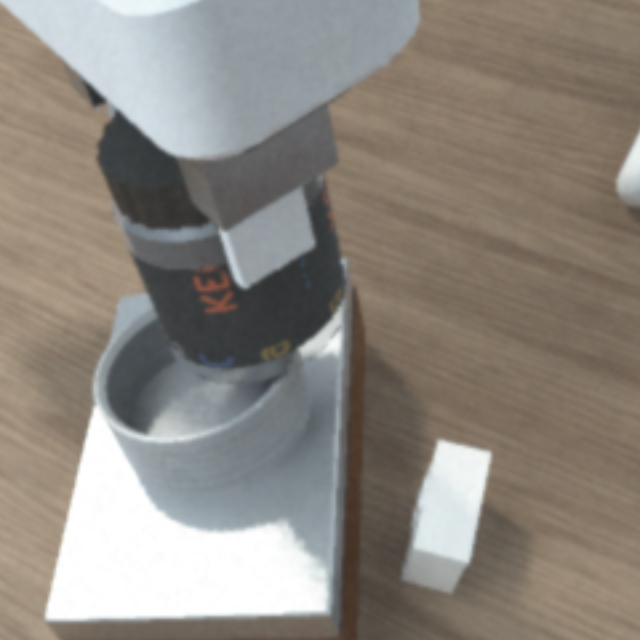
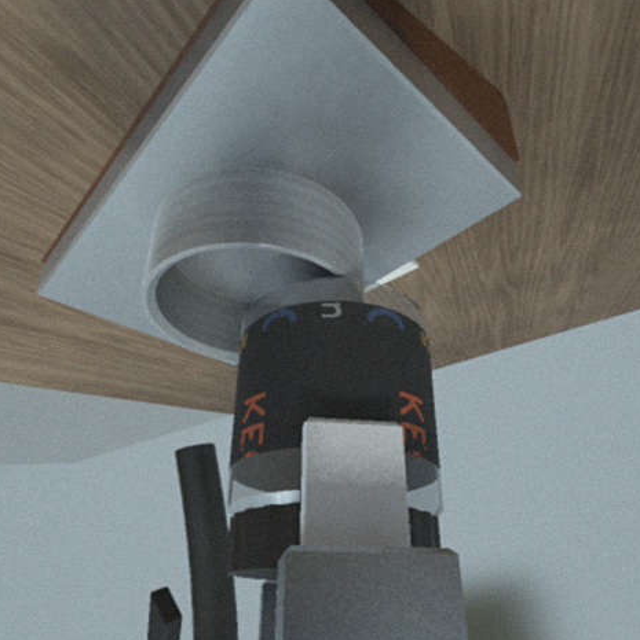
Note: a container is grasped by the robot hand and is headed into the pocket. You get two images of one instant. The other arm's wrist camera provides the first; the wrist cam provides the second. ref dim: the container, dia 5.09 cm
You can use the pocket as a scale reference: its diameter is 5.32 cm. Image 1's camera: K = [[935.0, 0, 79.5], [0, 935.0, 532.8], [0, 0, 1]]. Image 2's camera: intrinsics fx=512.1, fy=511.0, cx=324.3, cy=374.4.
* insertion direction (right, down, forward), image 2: [0.00, -0.90, 0.43]
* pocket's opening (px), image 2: [255, 316]
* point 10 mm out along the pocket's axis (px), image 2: [253, 348]
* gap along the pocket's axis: 1 mm
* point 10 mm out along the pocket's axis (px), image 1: [180, 335]
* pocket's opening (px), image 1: [190, 360]
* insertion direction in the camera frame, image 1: [0.37, 0.56, 0.74]
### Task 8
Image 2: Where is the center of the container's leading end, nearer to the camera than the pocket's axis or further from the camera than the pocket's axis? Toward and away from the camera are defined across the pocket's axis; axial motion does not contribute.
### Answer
further
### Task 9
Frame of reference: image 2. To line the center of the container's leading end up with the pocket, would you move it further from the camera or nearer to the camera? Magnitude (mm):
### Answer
3 mm nearer
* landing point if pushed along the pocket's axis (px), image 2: [334, 324]
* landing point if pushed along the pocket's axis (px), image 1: [258, 322]
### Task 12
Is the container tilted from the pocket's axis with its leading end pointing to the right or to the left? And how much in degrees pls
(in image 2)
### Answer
1° right
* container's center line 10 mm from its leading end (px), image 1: [249, 293]
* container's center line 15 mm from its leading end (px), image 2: [334, 375]
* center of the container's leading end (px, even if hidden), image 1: [258, 320]
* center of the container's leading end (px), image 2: [334, 327]
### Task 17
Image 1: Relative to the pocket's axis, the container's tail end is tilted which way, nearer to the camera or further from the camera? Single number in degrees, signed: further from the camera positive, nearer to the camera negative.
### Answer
-1
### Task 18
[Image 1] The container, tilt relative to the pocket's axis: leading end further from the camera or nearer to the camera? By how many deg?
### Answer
1° further
